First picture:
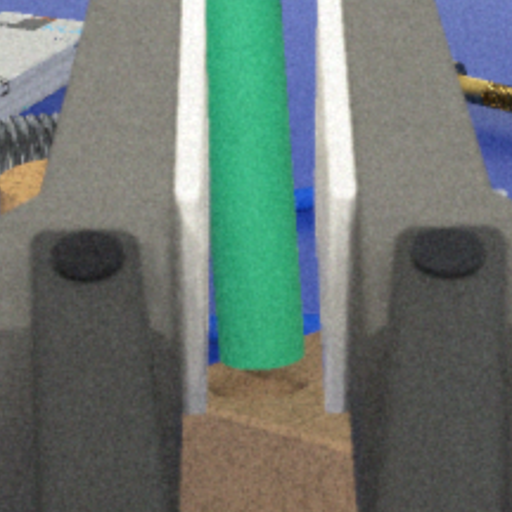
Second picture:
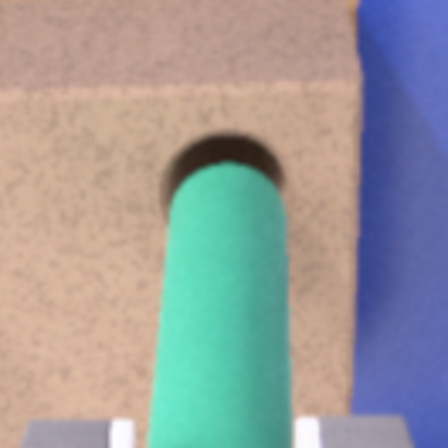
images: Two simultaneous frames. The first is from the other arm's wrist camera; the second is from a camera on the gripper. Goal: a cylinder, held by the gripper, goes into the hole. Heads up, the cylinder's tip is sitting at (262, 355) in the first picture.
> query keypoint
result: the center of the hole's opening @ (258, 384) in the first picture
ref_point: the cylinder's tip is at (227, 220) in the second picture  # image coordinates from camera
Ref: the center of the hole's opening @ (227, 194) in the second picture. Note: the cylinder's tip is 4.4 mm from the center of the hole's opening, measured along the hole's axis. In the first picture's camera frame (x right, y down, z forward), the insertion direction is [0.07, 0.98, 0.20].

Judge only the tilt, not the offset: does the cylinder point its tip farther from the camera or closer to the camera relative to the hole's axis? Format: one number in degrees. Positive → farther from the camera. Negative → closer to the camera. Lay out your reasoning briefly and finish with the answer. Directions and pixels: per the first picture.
If it were straight, the cylinder would be seen about 74° from end-on
It's seen about 71° from end-on
Its tail end leans 74 - 71 = 3° closer to the camera, so its tip points farther from the camera
Answer: 3
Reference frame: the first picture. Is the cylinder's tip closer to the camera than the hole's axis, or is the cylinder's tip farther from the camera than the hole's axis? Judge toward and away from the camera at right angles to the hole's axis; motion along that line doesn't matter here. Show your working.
The first picture: tip at (262, 355), hole at (258, 384)
The second picture: tip at (227, 220), hole at (227, 194)
Let g be the gap along the axis, d the offset away from the first picture's camera, and s the offset to the right in the first picture
s ≈ 0.9 mm
In the first picture it looks 4.5 mm out along the axis: 0.96 g + 0.29 d = 4.5
In the second picture it looks 0.0 mm across the axis (right is positive): 0.73 d - 0.68 s = 0.0
Solving: g = 4.4 mm, d = 0.8 mm
Answer: Farther
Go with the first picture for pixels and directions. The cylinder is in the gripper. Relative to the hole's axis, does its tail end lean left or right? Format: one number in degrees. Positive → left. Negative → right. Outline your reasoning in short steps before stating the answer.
Tip at (262, 355)
50 mm back along its center line: (239, 45)
If it were straight, that would be at (241, 43)
The difference has a component of 2.5 px left
At about 6.54 px/mm, that's 2.5 / 6.54 = 0.4 mm
Its tail end leans asin(0.4 / 50) = 0° that way
Answer: 0
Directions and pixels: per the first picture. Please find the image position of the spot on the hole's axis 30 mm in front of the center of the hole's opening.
(246, 199)
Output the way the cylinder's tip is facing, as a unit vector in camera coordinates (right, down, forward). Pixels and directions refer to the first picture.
[0.08, 0.97, 0.24]
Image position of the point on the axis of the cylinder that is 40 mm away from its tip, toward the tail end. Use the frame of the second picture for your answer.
(222, 386)
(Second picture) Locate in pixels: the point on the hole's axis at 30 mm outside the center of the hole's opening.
(231, 317)
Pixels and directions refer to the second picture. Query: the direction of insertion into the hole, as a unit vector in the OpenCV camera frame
[0.01, -0.61, 0.79]
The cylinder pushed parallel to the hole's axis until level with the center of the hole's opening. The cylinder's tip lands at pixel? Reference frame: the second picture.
(227, 204)
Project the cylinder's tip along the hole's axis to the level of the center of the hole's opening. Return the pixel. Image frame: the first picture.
(264, 382)
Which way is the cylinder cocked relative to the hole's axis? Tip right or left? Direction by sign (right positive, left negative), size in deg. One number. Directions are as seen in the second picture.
2
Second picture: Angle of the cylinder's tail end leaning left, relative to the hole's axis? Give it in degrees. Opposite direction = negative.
2
